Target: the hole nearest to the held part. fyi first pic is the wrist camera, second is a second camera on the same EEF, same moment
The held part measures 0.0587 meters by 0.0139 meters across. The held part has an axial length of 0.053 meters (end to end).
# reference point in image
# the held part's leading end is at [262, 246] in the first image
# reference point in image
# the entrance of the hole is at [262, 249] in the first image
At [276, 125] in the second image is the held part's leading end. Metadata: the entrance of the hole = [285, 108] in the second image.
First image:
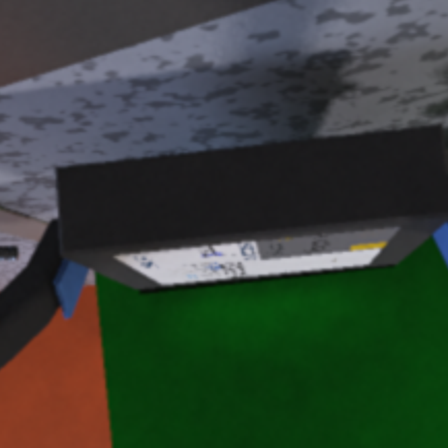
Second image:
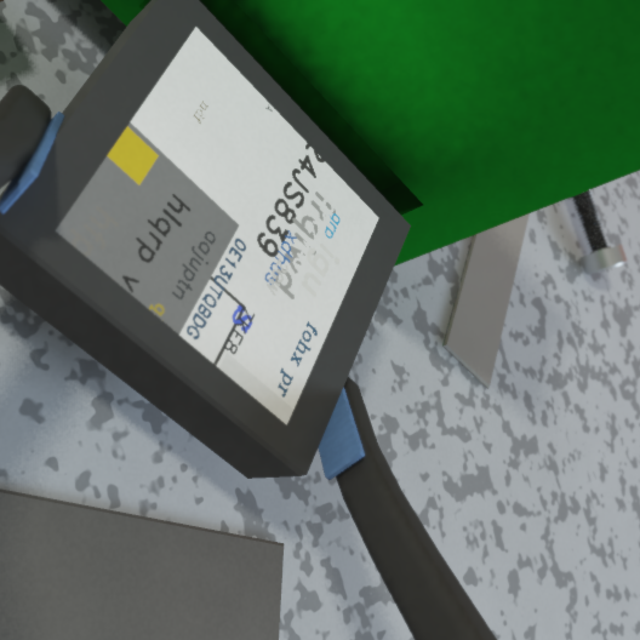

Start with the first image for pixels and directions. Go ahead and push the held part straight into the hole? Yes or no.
No. Swing the held part's tail end 4 degrees down in the image, pivoting on its leading end. Then slide it straight in.
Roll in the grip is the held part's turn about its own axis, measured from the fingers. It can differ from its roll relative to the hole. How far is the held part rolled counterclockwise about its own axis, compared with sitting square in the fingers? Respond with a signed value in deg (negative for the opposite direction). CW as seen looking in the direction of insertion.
0
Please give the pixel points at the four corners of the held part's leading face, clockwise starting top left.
[134, 231], [387, 205], [393, 261], [139, 286]
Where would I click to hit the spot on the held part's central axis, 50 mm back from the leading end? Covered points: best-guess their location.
[250, 195]
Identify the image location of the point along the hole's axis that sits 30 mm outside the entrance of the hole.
[259, 234]
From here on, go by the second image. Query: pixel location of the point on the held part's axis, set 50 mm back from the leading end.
[148, 351]
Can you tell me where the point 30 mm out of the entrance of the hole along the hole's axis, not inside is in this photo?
[222, 226]
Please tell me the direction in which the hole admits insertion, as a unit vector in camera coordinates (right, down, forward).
[0.40, -0.77, 0.49]
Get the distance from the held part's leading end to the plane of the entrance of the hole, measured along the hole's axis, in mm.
4.4 mm
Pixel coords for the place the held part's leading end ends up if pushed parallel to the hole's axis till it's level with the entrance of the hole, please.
[285, 109]
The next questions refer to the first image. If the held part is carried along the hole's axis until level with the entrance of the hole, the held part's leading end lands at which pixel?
[262, 248]
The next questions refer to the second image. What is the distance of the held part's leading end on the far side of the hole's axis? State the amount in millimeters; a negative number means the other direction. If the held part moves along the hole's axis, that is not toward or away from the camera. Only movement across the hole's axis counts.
0.2
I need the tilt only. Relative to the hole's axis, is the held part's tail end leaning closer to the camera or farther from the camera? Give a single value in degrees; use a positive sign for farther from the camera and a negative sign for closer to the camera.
4
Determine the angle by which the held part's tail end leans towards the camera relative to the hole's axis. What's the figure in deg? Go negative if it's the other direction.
-4
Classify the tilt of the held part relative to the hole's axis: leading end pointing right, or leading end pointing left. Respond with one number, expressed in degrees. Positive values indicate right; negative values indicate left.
1
